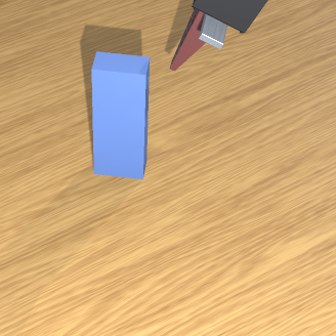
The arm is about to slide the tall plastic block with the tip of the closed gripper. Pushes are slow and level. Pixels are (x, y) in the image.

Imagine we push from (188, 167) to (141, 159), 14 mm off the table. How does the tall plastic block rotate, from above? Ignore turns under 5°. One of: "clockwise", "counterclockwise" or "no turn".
no turn
